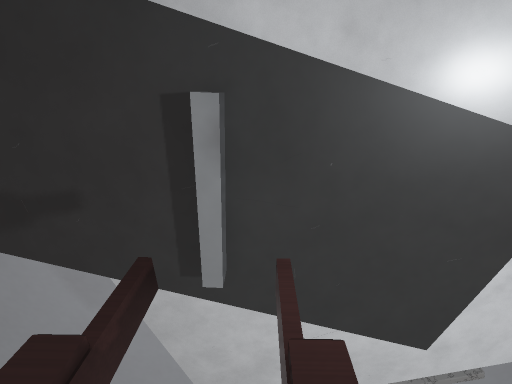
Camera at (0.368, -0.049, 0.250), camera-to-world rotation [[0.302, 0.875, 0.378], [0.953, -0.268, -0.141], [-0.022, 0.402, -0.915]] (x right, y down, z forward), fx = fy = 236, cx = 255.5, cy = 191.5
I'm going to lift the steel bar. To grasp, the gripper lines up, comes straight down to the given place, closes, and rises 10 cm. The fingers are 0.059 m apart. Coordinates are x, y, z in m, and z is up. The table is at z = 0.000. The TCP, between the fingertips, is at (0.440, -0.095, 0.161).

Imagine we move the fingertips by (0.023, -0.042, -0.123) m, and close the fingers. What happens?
The fingers miss it, and close on air.

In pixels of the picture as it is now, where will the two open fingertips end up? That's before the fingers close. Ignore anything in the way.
(178, 212) and (236, 213)

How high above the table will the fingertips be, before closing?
0.038 m

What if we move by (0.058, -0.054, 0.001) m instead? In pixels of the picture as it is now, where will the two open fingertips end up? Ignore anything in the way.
(120, 364) and (215, 366)

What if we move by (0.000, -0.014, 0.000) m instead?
(130, 279) and (248, 280)
